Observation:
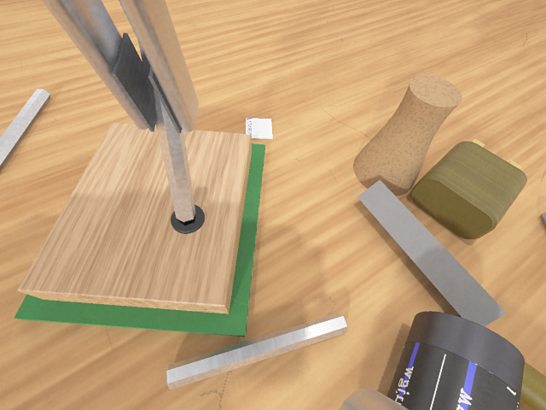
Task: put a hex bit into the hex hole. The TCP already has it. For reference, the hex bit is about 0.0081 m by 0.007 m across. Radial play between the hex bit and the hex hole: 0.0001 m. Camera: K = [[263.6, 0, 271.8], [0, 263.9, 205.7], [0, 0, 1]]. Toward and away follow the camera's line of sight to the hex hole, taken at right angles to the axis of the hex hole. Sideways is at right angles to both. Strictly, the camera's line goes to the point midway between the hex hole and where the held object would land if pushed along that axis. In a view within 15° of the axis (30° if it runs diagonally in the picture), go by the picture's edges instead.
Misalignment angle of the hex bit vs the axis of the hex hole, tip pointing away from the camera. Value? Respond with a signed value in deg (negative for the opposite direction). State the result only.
-16
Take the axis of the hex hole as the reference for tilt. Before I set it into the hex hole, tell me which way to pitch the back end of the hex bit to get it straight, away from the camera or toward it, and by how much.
Toward the camera by 16°
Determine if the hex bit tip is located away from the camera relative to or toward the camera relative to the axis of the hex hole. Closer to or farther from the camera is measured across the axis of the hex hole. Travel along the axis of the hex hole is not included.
toward
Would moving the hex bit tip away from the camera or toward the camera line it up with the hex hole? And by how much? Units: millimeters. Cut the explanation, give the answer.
away, 1.4 mm
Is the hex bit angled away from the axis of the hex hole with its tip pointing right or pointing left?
left
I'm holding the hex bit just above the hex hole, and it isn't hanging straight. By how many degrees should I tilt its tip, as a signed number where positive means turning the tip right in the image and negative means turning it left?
10°
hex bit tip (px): [186, 216]
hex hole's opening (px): [187, 217]
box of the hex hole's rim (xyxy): [178, 209, 196, 225]
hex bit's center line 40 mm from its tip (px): [169, 122]
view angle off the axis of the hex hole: 32°
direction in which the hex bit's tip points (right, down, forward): [-0.07, 0.77, 0.64]
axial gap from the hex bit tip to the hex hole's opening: 3.5 mm
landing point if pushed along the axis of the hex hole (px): [188, 220]
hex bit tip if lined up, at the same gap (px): [185, 213]
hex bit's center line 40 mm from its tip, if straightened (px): [155, 146]
